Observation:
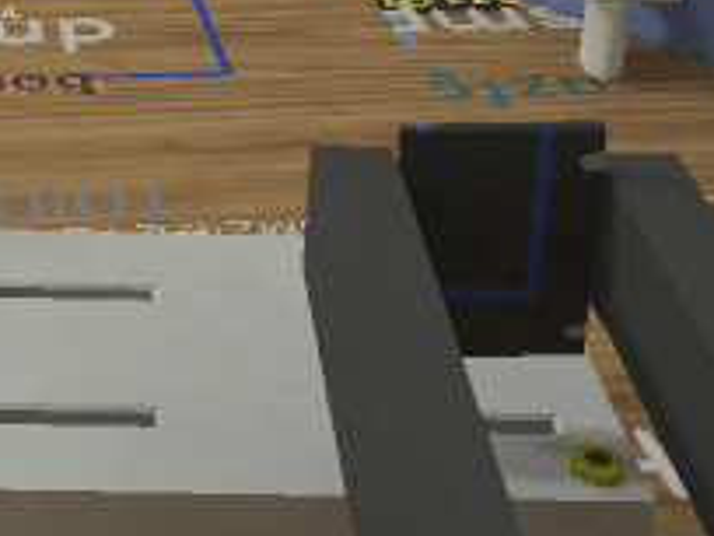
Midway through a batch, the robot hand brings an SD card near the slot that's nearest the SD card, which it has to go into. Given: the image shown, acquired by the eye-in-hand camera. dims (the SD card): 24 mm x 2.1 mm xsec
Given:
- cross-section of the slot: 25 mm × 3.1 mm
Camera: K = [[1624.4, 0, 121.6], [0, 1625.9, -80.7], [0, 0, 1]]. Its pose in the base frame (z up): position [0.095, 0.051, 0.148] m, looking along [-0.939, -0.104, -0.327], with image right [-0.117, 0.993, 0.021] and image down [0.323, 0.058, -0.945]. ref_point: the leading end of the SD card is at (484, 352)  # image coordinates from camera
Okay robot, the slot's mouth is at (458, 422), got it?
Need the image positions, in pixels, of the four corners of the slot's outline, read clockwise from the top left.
(358, 412), (553, 416), (560, 431), (361, 427)

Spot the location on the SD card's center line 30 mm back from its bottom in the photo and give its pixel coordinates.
(501, 141)

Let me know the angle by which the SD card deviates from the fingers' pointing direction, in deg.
87°

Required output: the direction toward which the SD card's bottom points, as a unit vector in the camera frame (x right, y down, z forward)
[0.02, 0.93, 0.37]

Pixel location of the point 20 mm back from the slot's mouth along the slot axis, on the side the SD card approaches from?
(472, 284)

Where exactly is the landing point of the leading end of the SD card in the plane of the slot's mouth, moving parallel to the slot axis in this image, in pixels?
(477, 421)

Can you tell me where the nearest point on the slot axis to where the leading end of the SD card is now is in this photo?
(465, 352)

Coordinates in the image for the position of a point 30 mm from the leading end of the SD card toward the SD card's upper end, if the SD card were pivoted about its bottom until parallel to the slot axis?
(508, 135)

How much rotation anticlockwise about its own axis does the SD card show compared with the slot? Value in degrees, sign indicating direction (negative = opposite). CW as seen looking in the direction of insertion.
0

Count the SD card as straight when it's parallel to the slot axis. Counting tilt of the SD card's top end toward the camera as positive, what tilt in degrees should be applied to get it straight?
-3°

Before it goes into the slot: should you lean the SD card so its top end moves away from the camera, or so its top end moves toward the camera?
away

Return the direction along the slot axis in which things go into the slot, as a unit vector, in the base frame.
[0.00, 0.00, -1.00]

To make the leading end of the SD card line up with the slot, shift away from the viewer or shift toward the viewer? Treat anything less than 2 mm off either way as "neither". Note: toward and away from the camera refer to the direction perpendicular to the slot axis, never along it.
neither

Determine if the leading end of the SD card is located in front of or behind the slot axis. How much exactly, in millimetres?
behind, 1 mm

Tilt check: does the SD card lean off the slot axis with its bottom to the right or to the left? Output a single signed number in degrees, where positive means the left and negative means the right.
-1

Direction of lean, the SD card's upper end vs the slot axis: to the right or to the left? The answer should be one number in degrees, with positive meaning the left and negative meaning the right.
1

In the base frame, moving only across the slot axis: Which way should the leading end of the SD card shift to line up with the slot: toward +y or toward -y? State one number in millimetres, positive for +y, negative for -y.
-2
